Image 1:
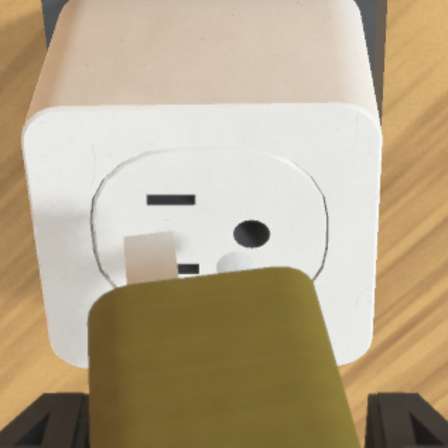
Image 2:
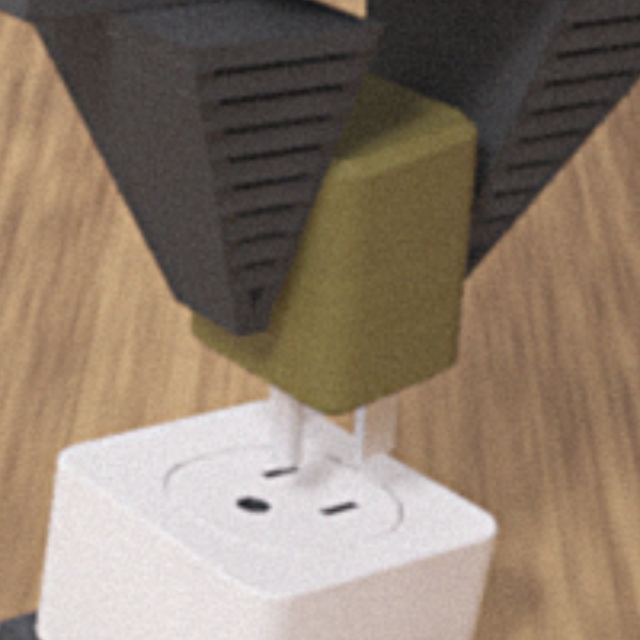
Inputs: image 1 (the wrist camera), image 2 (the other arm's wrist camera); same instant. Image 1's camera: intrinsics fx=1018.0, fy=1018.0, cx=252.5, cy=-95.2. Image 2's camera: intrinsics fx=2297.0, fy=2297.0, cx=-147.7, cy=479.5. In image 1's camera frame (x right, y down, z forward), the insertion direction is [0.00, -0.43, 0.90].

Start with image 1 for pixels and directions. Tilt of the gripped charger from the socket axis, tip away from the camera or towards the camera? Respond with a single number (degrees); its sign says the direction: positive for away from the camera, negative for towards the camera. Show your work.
If it were straight, the gripped charger would be seen about 45° from end-on
It's seen about 45° from end-on
Its rear end leans 45 - 45 = 0°
Answer: 0

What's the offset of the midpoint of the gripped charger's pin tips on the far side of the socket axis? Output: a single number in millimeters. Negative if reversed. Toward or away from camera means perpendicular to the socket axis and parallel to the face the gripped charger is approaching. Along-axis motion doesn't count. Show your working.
Image 1: tip at [189, 268], socket at [209, 234]
Image 2: tip at [316, 448], socket at [283, 496]
Let g be the gap along the axis, d the offset away from image 1's camera, and s the offset to the right in image 1
s ≈ -2.5 mm
In image 1 it looks 4.3 mm out along the axis: 0.69 g + 0.72 d + 0.01 s = 4.3
In image 2 it looks 3.3 mm across the axis (right is positive): -0.67 d - 0.74 s = 3.3
Solving: g = 8.5 mm, d = -2.2 mm
Answer: -2.2

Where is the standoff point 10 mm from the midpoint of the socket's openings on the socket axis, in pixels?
[206, 289]

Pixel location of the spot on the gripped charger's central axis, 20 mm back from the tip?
[208, 398]

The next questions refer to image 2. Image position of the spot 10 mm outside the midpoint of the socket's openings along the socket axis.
[294, 435]

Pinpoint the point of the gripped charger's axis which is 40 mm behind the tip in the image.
[328, 194]

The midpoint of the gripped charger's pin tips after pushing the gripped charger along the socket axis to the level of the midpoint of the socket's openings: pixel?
[306, 500]

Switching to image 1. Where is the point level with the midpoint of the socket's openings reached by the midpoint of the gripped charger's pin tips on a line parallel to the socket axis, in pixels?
[192, 221]
